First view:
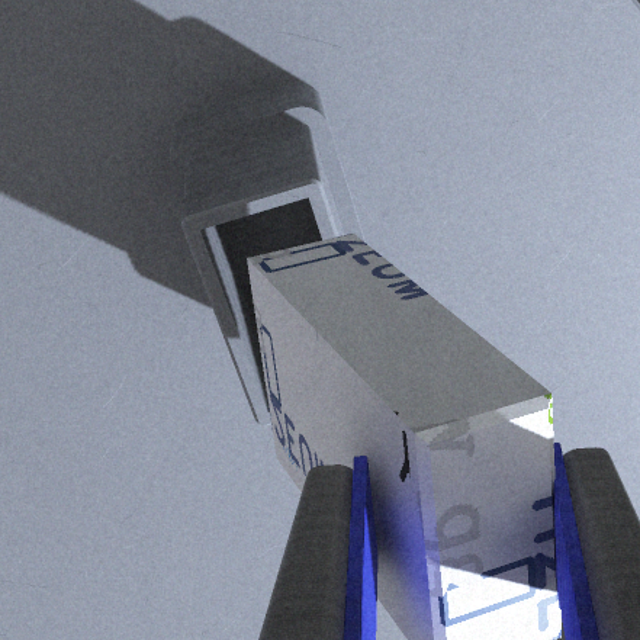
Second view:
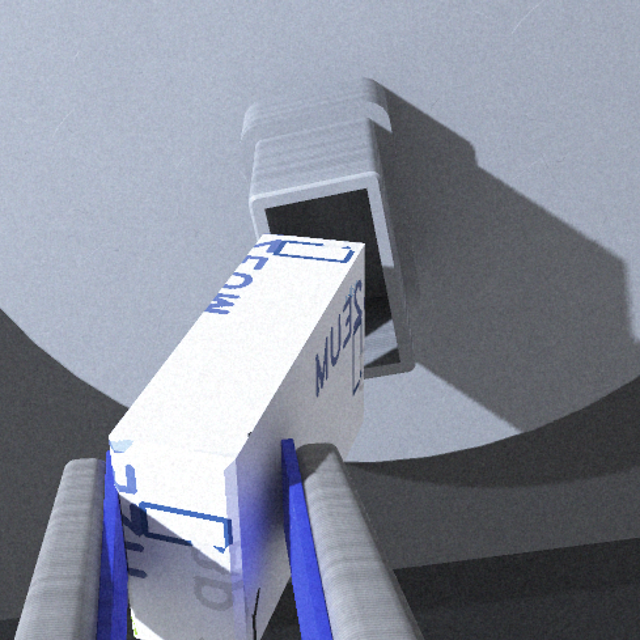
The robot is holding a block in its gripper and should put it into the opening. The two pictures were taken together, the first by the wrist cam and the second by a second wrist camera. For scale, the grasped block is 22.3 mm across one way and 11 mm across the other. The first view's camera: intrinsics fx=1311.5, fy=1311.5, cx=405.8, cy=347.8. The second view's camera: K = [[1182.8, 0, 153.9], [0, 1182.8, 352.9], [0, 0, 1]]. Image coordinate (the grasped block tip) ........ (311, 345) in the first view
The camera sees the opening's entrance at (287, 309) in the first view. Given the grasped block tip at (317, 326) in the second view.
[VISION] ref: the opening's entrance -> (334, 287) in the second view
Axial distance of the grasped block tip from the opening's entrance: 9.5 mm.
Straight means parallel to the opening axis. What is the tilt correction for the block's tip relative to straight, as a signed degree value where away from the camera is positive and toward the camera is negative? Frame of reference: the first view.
-2°
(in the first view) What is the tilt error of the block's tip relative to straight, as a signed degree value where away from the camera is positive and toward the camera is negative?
+2°
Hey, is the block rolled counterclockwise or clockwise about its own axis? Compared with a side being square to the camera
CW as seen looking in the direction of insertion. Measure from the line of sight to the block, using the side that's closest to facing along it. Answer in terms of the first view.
clockwise
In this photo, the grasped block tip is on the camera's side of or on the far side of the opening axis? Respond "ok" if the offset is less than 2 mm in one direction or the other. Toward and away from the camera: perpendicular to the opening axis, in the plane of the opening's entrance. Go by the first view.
ok
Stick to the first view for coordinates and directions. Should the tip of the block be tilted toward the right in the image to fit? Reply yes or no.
yes
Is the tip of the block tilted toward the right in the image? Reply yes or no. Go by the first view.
no
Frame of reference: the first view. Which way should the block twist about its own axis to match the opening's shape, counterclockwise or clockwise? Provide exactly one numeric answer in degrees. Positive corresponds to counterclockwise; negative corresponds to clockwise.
11
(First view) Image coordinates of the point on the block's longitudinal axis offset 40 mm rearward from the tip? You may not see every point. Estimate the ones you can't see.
(491, 539)
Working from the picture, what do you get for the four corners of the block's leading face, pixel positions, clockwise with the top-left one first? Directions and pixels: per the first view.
(252, 261), (344, 239), (365, 422), (280, 446)
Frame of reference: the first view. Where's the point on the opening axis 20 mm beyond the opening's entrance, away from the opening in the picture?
(297, 399)
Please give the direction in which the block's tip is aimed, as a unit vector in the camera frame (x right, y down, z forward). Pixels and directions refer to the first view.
[-0.40, -0.37, 0.84]
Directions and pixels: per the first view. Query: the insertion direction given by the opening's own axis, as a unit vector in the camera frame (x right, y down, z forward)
[-0.12, -0.45, 0.88]
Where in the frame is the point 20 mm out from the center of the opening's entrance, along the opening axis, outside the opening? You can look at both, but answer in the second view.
(337, 373)
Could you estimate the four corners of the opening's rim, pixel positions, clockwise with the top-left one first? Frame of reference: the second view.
(264, 208), (366, 188), (400, 362), (304, 378)
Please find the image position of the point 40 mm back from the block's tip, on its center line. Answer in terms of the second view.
(182, 552)
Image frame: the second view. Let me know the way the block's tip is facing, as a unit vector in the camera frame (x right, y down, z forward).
[0.39, -0.50, 0.77]
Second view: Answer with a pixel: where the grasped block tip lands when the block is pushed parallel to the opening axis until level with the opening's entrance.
(317, 288)
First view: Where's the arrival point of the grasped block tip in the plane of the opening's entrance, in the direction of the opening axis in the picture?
(306, 306)
